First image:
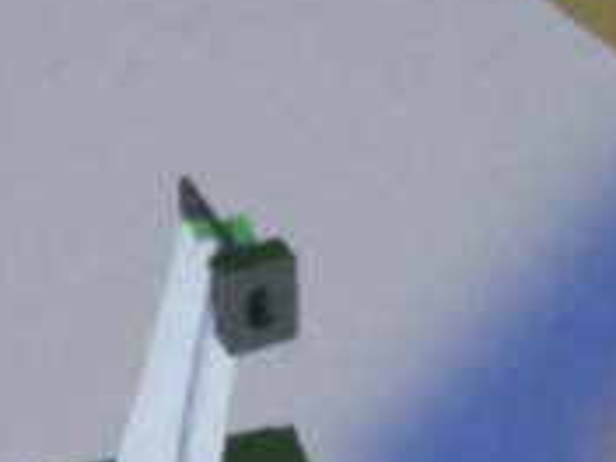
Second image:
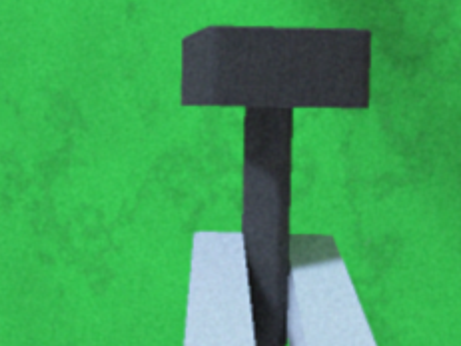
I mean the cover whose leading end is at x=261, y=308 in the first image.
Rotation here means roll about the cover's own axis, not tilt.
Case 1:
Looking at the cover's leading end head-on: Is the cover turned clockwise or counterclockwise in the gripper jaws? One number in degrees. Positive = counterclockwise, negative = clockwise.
7
